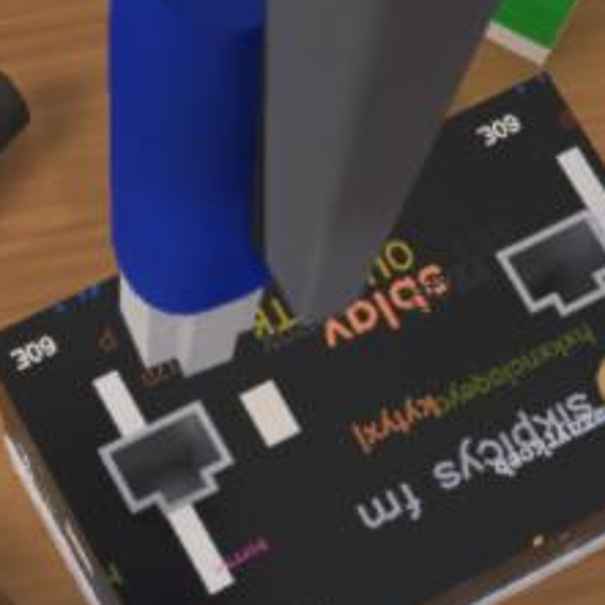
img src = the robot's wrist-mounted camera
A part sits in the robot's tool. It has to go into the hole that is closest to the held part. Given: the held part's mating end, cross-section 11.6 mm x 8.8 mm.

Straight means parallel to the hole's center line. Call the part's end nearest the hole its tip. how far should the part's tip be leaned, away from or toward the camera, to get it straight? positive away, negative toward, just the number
-4°
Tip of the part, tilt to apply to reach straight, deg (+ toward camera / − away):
4°
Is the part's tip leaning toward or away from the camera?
It's leaning away from the camera.
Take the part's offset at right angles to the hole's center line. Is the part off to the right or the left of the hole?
It's off to the right.
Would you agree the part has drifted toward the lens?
No
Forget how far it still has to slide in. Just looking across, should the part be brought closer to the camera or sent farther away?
closer
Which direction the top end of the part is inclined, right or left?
It is inclined to the right.
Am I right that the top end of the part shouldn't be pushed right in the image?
Yes
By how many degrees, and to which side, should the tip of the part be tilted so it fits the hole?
2° to the right
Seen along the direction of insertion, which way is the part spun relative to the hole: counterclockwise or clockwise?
It's spun clockwise.
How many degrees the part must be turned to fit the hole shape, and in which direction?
5° counterclockwise
